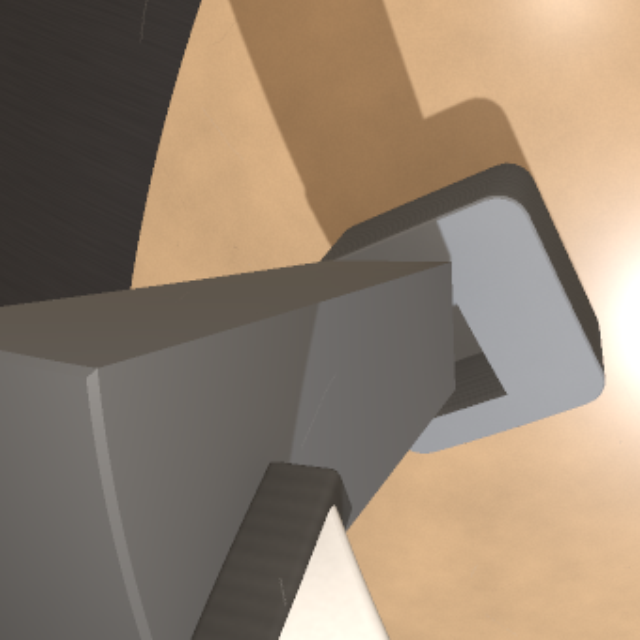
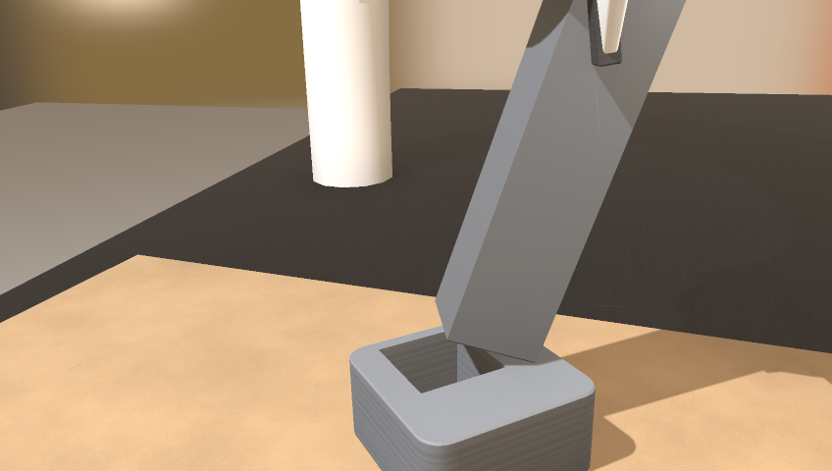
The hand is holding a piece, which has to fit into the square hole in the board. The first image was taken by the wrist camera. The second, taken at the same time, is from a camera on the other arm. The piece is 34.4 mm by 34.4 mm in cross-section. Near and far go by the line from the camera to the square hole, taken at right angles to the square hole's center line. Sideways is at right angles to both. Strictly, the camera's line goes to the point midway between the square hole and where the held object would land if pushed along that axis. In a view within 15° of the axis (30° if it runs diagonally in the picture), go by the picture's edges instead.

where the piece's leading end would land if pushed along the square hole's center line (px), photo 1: [396, 313]
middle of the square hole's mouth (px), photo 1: [427, 366]

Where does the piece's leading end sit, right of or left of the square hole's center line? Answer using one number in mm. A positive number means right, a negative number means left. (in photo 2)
16

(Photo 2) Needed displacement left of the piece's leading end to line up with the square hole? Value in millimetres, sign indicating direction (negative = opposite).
16
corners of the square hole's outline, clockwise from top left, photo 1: [347, 335], [453, 296], [507, 394], [405, 426]

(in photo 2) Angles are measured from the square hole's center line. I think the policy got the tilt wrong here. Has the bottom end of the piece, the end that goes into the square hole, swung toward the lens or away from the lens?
toward
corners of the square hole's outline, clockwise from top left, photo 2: [378, 349], [457, 328], [506, 367], [421, 393]
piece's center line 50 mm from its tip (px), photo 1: [320, 362]

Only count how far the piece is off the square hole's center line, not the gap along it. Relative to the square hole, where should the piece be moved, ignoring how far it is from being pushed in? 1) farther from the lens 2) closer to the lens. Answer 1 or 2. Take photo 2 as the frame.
2

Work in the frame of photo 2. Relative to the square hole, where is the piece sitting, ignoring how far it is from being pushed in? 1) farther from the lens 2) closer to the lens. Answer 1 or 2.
1
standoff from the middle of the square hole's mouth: 6 mm
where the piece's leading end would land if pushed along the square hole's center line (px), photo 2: [482, 346]
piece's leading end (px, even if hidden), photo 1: [391, 324]
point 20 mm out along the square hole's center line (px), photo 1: [413, 406]
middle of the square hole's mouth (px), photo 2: [440, 358]
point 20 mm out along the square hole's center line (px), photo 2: [439, 309]

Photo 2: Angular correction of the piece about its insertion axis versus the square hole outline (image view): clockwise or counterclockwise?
counterclockwise

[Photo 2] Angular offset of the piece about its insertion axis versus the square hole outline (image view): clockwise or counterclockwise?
clockwise
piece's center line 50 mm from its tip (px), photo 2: [529, 210]
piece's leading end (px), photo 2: [482, 331]

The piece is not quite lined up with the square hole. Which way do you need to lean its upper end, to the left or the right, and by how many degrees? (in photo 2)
To the left, 19°
